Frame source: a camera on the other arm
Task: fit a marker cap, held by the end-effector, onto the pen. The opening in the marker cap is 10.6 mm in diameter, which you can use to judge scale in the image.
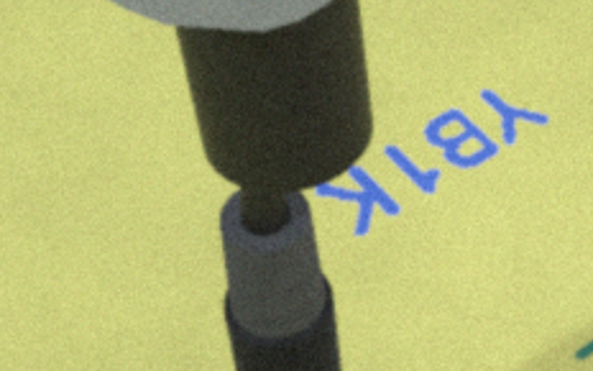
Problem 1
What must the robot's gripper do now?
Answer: Tilt the marker cap's upper end 3° nearer to the camera, pivoting on its leading end. Move the marker cap 3 mm to the left and 5 mm further from the camera. Then push it straight on.
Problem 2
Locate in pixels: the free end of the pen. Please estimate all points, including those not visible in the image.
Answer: (255, 154)
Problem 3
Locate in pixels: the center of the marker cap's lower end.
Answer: (288, 132)
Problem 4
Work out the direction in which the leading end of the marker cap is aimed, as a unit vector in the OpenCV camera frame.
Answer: [0.02, 0.72, 0.70]
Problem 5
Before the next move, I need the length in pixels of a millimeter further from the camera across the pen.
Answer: 8.7
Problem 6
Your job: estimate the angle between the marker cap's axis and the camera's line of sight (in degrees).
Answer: 46
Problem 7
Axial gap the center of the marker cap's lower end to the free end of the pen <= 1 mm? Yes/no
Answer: No
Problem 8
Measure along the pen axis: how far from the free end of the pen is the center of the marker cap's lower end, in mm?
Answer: 7 mm
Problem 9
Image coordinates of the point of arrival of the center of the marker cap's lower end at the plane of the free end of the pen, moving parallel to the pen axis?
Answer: (296, 191)
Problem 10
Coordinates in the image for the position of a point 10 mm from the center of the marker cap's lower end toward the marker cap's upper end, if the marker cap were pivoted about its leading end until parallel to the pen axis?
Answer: (277, 45)
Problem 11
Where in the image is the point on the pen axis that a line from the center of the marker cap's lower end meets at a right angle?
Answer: (246, 95)
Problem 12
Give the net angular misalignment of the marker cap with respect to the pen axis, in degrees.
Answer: 4
